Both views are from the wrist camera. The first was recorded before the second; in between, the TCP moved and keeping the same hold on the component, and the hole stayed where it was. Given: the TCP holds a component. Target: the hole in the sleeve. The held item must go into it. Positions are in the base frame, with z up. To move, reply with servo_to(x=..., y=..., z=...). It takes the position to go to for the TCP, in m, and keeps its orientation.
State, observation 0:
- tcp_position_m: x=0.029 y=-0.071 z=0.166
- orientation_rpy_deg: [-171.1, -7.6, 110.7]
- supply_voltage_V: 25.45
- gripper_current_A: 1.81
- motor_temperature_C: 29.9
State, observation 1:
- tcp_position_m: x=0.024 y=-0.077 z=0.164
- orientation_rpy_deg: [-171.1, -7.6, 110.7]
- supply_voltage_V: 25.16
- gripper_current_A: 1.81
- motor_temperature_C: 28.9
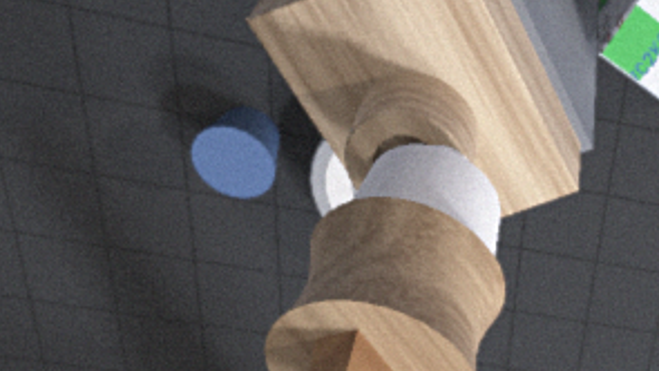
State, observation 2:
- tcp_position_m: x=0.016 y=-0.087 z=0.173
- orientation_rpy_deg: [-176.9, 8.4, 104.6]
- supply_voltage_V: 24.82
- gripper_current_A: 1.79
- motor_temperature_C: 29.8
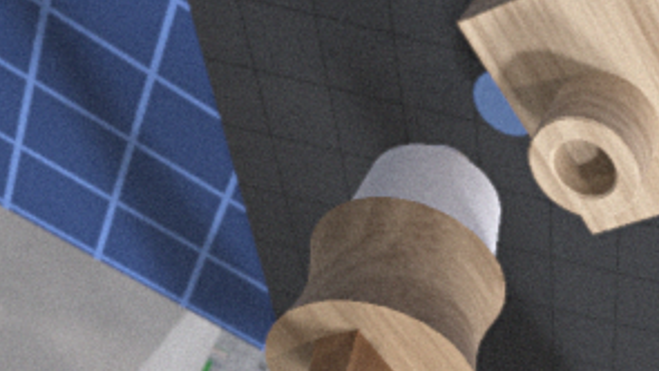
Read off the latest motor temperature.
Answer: 29.8 C
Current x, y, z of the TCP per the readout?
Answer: x=0.016 y=-0.087 z=0.173
